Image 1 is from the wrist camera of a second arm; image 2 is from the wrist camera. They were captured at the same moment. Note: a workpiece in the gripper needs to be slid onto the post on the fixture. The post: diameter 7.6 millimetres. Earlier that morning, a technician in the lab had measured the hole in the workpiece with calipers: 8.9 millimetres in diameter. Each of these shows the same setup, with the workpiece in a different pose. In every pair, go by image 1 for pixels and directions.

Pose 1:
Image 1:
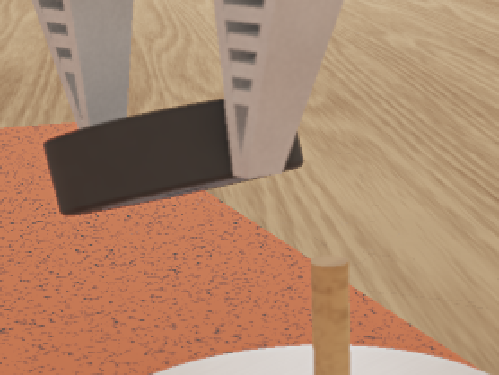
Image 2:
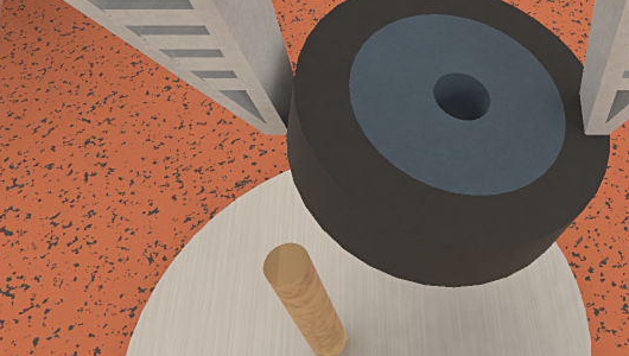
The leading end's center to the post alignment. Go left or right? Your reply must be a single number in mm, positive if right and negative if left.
27.5

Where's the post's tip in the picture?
[329, 260]

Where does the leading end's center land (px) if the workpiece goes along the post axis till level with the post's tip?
[189, 251]

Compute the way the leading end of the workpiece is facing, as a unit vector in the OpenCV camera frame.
[0.21, 0.97, 0.14]

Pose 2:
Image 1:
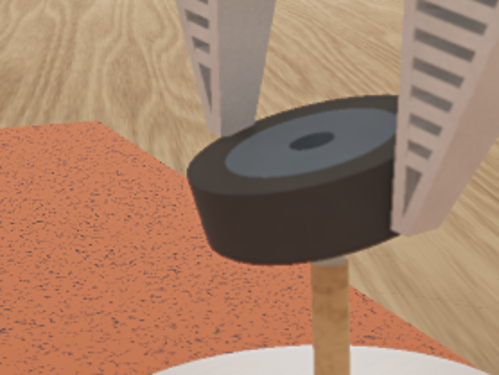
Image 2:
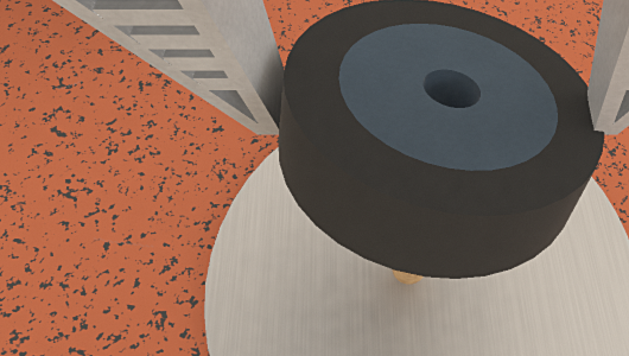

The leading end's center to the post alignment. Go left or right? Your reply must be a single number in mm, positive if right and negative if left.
-0.5

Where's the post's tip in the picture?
[329, 260]

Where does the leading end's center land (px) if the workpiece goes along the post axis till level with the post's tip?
[331, 263]

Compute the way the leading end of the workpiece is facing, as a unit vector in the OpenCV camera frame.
[0.20, 0.86, 0.48]

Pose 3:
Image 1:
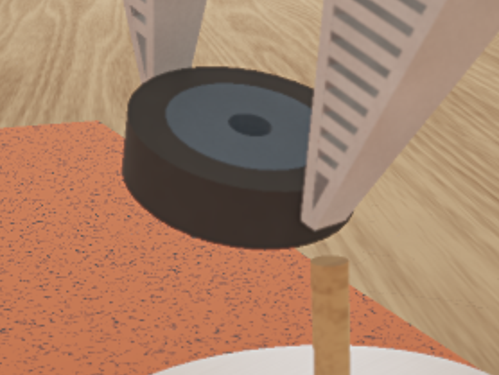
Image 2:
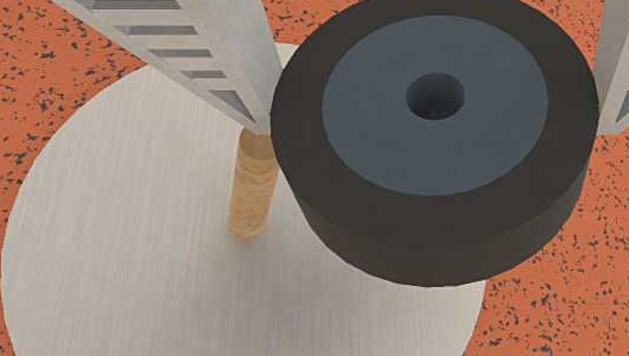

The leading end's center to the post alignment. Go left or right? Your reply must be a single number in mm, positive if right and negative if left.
17.3

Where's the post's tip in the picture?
[329, 260]

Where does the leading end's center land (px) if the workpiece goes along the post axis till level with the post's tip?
[242, 233]

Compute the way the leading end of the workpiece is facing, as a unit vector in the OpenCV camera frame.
[-0.24, 0.76, 0.60]

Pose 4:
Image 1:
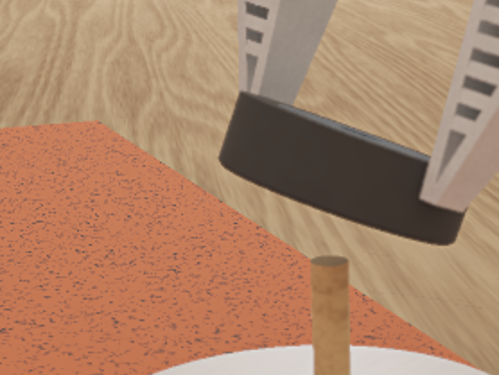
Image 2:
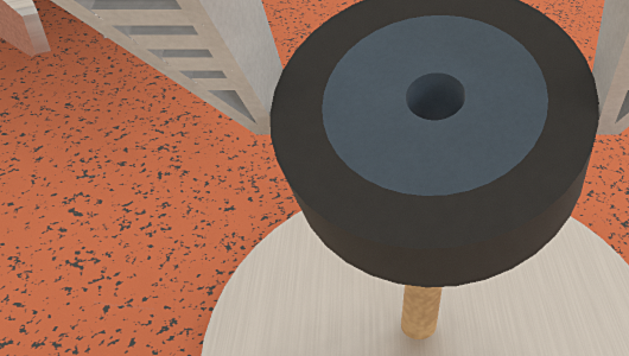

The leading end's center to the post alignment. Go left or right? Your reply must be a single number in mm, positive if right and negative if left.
-1.7

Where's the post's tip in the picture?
[329, 260]

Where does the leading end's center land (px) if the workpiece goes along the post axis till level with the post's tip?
[338, 258]

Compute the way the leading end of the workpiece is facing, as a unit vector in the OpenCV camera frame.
[-0.34, 0.92, 0.18]

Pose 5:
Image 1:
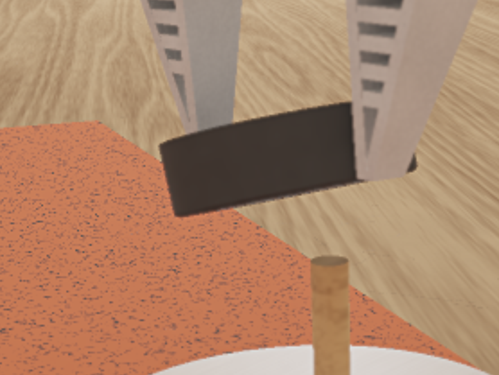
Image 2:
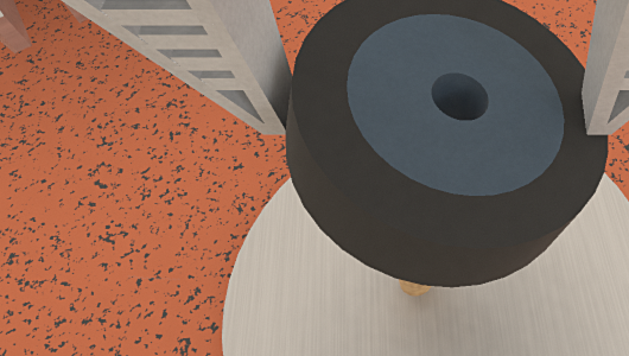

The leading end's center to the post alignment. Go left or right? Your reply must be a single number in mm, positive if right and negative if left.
5.8

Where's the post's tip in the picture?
[329, 260]

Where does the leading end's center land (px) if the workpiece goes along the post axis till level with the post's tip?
[299, 254]

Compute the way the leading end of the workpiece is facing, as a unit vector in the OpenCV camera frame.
[0.19, 0.97, 0.14]

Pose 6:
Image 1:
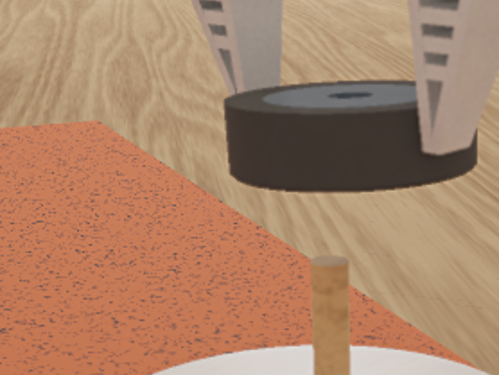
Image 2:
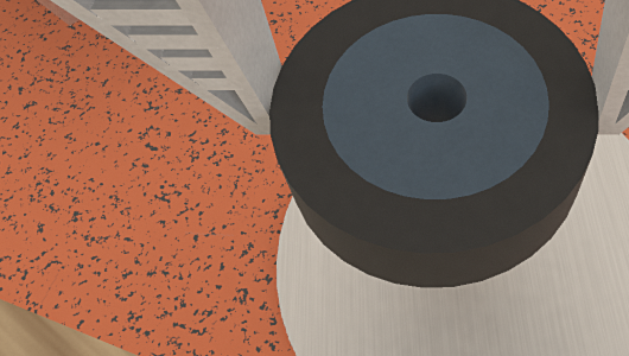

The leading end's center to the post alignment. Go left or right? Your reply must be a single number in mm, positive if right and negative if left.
-5.2

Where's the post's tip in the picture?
[329, 260]

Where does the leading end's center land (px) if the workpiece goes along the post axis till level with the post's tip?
[355, 253]

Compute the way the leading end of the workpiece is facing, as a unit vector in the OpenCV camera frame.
[0.03, 0.94, 0.33]
